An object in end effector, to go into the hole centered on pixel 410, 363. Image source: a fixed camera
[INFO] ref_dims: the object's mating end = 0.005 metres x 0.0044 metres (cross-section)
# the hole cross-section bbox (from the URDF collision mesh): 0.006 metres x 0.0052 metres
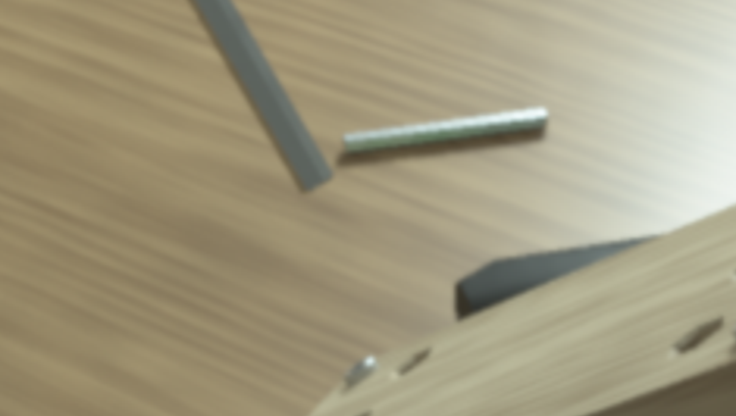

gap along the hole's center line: 26 mm
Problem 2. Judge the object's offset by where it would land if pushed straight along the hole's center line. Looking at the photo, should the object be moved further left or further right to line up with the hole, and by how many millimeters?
Further left, 4 mm
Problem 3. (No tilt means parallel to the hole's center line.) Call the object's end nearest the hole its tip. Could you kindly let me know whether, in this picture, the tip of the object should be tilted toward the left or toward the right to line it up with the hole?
The tip should be tilted toward the right.
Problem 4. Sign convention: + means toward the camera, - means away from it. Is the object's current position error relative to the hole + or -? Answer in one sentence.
The error is -.
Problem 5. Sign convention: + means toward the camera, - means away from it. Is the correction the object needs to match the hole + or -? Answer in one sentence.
The correction is +.
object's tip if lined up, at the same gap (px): [298, 205]
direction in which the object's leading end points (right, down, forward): [0.51, 0.86, 0.09]
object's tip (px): [318, 186]
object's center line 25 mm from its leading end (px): [221, 20]
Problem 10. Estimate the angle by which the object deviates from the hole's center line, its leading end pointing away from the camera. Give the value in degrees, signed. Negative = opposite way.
-5
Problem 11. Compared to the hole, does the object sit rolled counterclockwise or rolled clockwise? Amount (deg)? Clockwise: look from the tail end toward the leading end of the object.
Unclear from this view: probably between 30° clockwise and 8° counterclockwise. A closer look or another angle would help.
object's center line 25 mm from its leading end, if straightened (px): [208, 29]
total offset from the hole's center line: 5 mm
